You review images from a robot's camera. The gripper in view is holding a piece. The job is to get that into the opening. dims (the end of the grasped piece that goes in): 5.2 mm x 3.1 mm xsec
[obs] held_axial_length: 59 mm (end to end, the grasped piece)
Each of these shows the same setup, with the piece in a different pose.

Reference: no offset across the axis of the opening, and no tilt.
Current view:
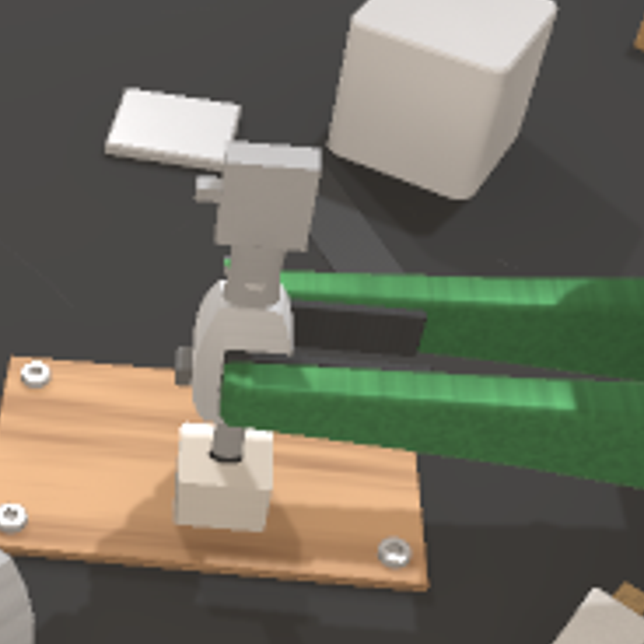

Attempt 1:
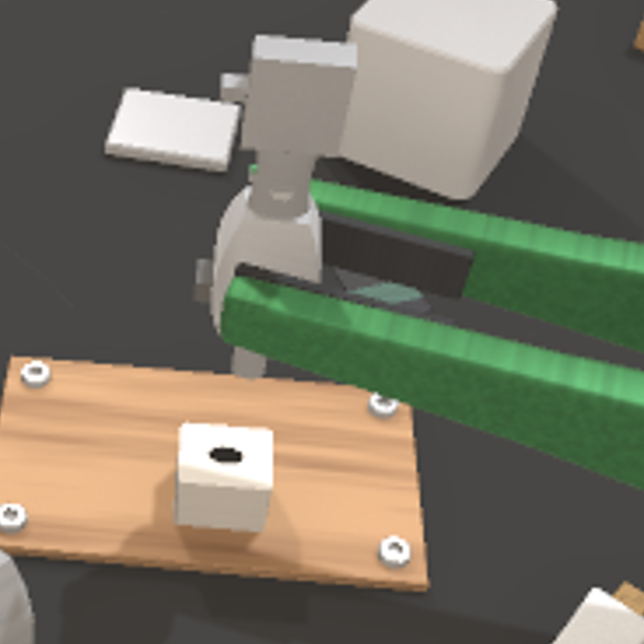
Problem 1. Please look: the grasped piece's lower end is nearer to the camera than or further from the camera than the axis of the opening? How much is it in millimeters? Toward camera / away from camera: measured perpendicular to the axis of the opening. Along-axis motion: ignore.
2.0 mm further
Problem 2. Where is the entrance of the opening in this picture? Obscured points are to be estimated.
[226, 455]
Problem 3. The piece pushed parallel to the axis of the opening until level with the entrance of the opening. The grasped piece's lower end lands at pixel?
[235, 448]

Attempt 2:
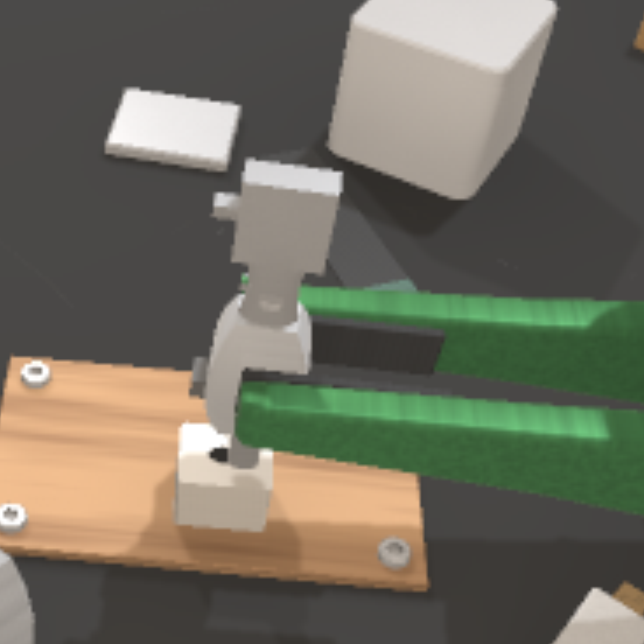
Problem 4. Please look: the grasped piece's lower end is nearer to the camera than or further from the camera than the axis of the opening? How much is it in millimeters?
2.6 mm nearer
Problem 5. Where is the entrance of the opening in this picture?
[226, 455]
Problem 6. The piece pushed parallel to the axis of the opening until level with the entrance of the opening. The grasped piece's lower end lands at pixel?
[240, 469]

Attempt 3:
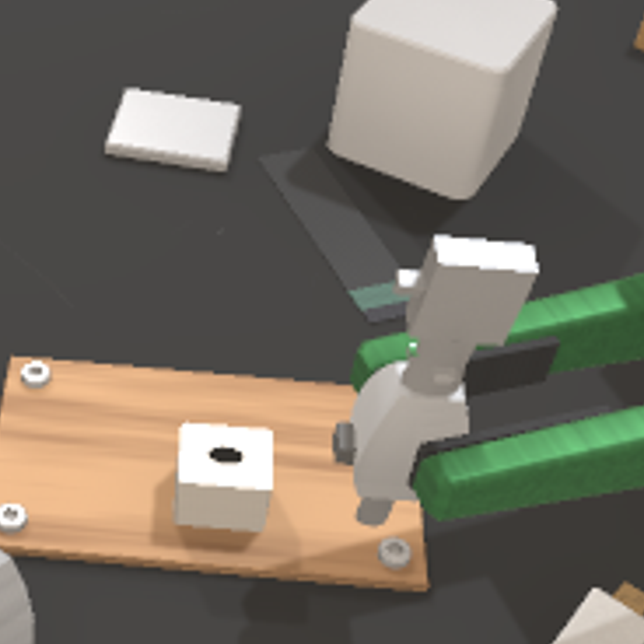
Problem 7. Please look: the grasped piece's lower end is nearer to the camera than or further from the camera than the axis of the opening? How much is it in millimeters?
6.9 mm nearer
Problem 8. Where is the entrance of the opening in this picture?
[226, 455]
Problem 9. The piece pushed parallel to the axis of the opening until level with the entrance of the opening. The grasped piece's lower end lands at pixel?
[369, 519]

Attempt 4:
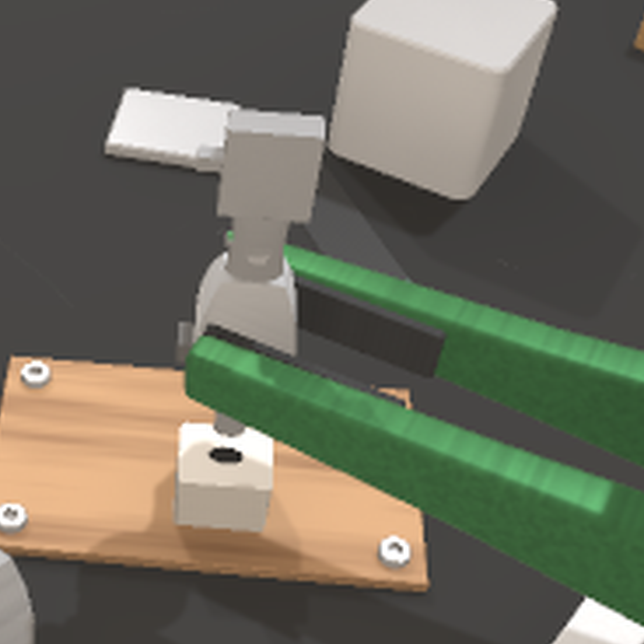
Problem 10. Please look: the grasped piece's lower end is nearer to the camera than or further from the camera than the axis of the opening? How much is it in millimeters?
0.2 mm further
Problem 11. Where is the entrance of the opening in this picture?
[226, 455]
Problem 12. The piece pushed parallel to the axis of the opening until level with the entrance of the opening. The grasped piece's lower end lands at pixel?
[225, 454]

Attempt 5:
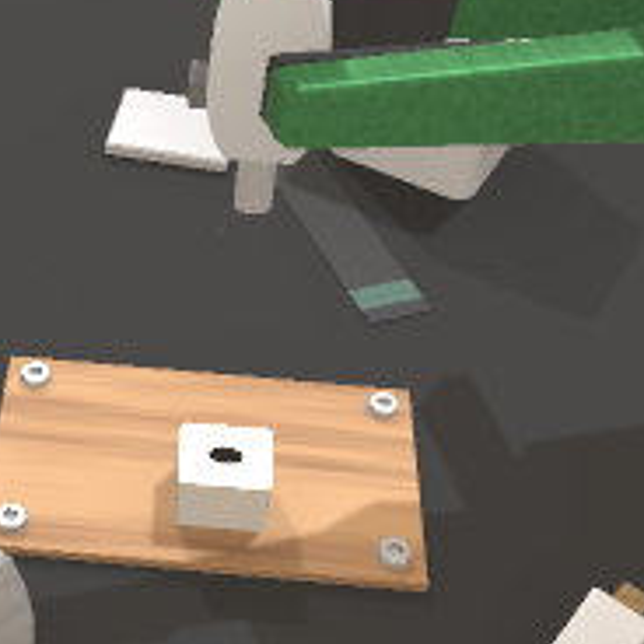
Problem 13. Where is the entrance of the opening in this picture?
[226, 455]
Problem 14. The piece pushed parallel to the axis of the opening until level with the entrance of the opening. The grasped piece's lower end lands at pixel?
[215, 454]

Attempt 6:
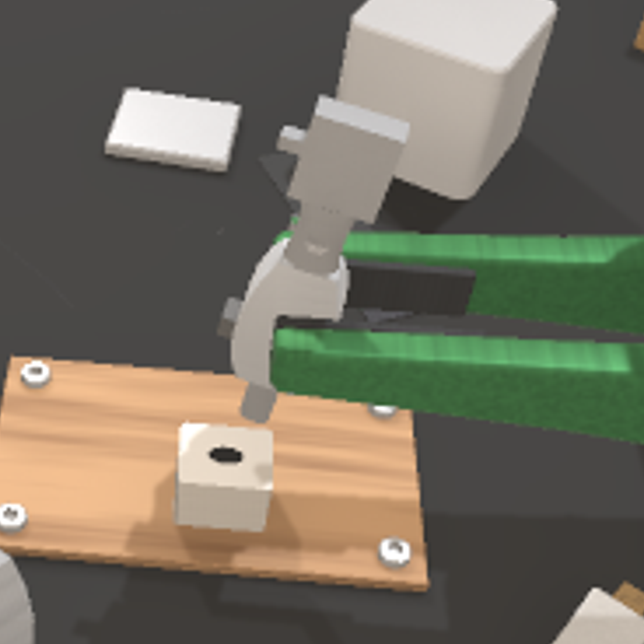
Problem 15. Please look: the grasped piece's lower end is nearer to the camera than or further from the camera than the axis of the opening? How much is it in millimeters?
4.8 mm further
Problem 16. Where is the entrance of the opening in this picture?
[226, 455]
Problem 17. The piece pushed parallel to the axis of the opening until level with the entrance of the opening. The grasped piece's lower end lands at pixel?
[249, 438]

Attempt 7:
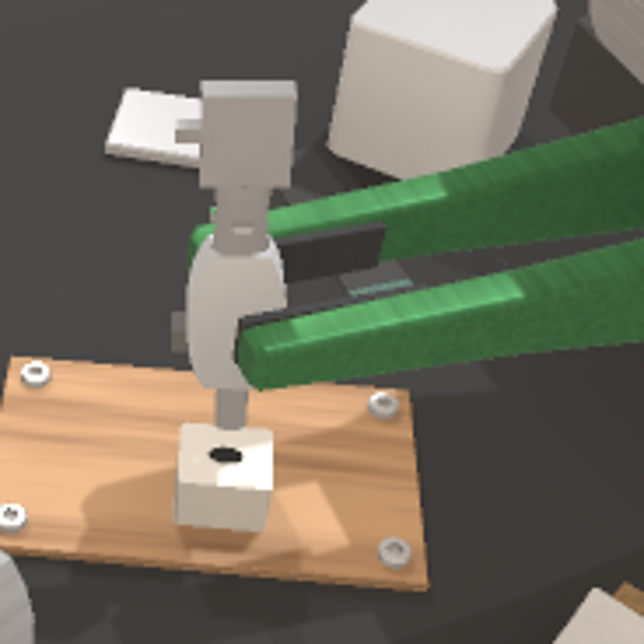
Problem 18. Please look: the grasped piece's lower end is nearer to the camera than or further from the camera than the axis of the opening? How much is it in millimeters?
1.1 mm further
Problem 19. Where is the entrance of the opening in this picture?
[226, 455]
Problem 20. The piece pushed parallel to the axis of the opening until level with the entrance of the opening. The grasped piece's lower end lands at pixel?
[226, 450]
